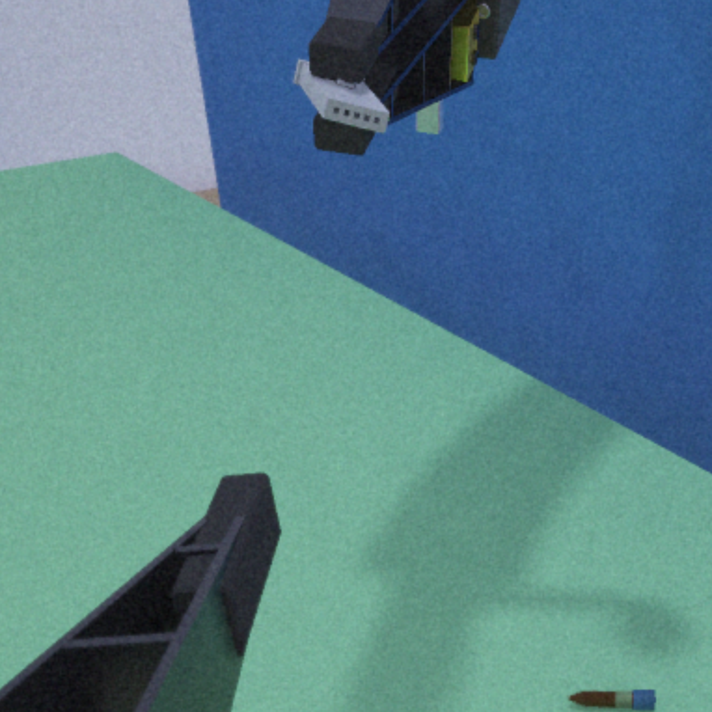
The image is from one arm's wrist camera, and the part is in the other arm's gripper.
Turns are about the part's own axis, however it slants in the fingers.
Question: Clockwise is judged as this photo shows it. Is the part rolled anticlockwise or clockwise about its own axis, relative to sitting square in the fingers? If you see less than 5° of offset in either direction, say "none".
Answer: clockwise
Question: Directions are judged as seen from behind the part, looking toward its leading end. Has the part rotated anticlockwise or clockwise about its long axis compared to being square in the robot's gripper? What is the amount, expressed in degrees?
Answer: 19° anticlockwise
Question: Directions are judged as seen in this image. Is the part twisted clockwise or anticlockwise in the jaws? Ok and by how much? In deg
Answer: 19° clockwise
